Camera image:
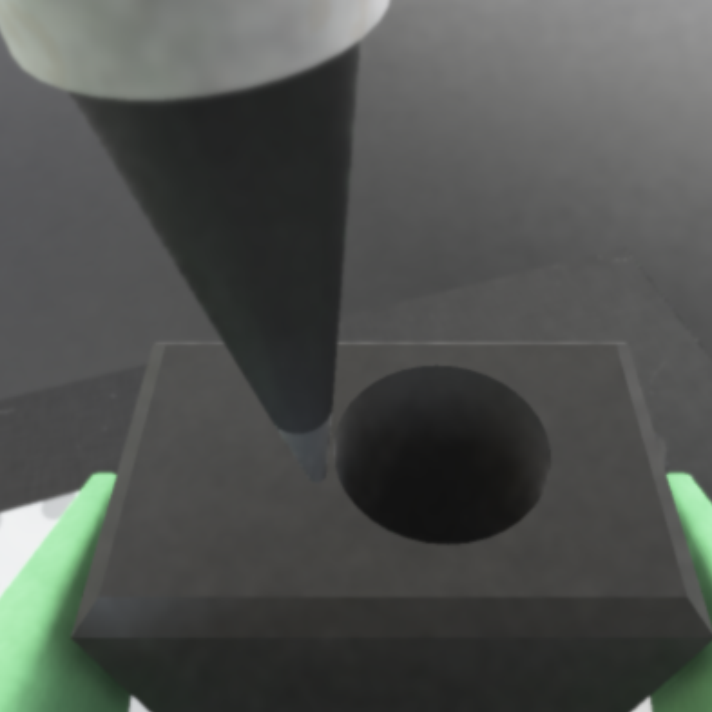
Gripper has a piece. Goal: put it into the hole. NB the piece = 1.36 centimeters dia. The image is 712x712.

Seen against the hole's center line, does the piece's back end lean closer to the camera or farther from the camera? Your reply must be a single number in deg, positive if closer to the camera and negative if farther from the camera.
0
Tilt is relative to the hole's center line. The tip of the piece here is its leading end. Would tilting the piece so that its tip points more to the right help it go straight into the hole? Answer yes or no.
no
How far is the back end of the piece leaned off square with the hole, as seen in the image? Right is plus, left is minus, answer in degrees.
-3°
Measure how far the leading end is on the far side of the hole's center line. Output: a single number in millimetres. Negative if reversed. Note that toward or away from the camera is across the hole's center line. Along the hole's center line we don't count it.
-4.2
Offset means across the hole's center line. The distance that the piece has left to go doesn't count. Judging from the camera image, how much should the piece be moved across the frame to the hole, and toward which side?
9.6 mm toward the right
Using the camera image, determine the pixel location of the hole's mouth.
(441, 446)
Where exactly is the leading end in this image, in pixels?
(317, 474)
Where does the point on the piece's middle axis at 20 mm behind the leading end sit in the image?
(265, 260)
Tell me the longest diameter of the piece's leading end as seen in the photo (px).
19
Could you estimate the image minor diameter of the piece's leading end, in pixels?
15
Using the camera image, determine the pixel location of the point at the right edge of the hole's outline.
(549, 446)
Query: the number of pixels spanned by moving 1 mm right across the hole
12.4
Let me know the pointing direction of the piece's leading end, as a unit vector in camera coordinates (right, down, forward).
[0.05, 0.60, 0.80]
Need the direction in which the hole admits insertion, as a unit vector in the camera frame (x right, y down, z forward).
[0.00, 0.60, 0.80]
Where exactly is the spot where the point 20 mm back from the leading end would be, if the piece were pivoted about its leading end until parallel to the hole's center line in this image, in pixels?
(285, 259)
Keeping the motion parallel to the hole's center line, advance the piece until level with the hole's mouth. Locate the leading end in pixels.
(319, 492)
